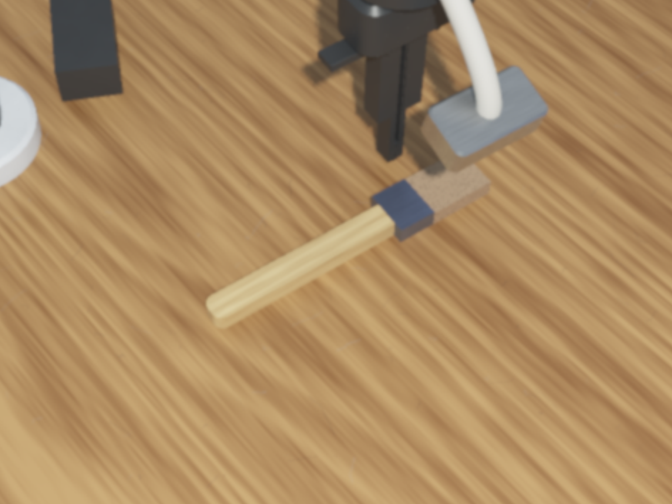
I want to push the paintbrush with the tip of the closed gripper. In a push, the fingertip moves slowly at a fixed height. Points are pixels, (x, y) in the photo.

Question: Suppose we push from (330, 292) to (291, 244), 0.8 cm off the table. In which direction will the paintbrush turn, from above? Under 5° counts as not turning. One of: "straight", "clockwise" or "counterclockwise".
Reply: clockwise

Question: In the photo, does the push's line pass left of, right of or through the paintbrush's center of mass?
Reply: Left of it

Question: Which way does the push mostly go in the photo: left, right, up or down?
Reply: up
